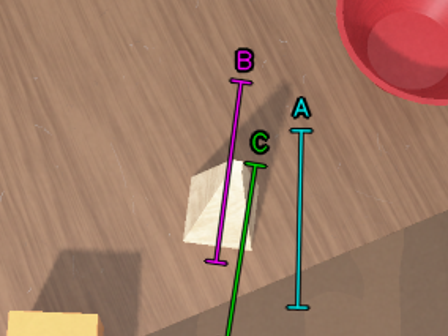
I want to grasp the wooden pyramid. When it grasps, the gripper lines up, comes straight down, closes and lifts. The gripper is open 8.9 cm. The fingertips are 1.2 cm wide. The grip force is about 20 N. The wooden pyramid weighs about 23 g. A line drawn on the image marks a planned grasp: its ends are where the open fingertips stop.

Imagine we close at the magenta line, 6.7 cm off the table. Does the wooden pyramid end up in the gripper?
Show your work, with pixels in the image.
Open fingertips: (216, 262) and (241, 81)
Way in: clear.
The fingers overlap it by 0.3 cm from their tips.
Width at the pads: 0.6 cm
Once gripped, the pads press on it about 15° from head-on.
Weight: about 23 g
Center of mass: (224, 201), 0.0 cm horizontally from the middle of where it's gripped
The pads can hold that.
Answer: Yes
